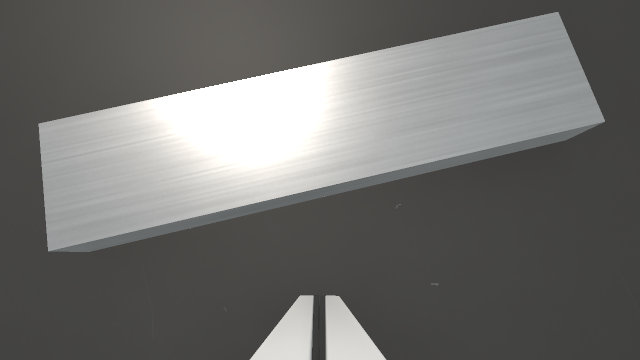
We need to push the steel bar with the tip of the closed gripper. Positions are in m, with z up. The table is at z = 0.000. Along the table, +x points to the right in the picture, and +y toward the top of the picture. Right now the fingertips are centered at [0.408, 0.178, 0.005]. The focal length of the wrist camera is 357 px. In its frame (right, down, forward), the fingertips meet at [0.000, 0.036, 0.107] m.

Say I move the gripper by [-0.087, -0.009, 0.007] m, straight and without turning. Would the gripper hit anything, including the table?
No
